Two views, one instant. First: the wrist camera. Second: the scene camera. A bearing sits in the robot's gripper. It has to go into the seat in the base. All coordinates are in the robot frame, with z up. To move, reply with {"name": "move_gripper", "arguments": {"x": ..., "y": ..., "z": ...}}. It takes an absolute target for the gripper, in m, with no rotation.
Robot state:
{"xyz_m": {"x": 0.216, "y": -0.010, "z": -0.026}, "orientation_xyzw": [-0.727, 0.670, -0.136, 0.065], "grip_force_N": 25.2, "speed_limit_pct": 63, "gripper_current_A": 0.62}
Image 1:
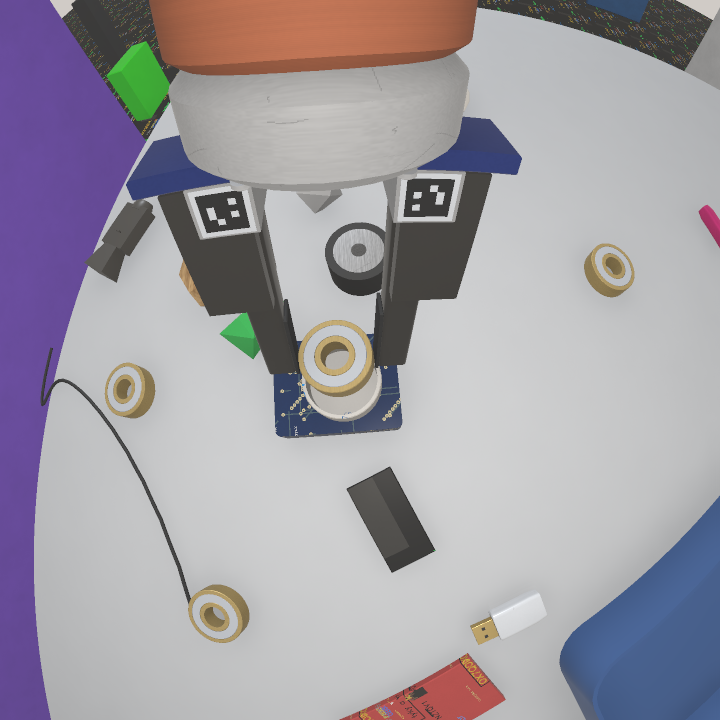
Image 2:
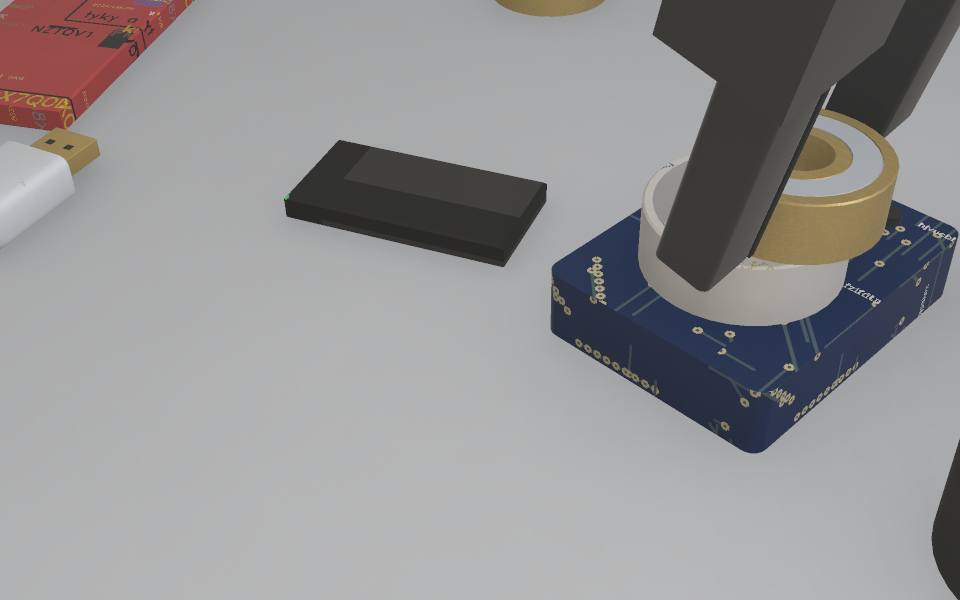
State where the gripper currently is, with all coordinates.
{"x": 0.216, "y": -0.010, "z": -0.026}

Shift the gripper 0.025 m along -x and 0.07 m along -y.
{"name": "move_gripper", "arguments": {"x": 0.191, "y": -0.080, "z": -0.026}}

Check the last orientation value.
[-0.727, 0.670, -0.136, 0.065]
